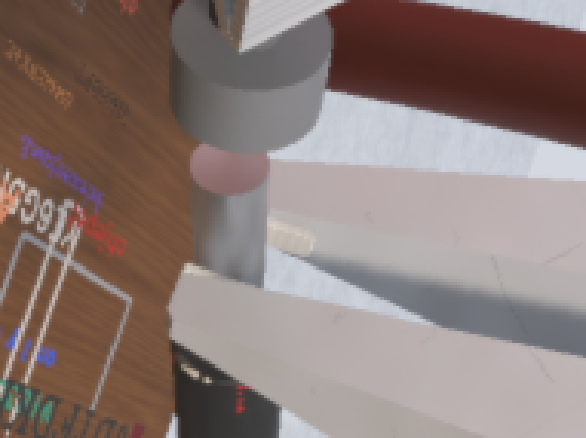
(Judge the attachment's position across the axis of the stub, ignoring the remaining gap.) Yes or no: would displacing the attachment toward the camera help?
No
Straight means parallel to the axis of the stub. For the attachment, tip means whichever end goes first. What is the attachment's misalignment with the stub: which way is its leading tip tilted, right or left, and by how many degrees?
Left, 3 degrees
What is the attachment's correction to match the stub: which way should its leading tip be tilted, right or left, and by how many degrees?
Right, 3 degrees
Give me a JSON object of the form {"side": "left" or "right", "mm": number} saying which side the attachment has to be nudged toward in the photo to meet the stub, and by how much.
{"side": "left", "mm": 1.5}
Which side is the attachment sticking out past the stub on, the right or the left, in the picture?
right
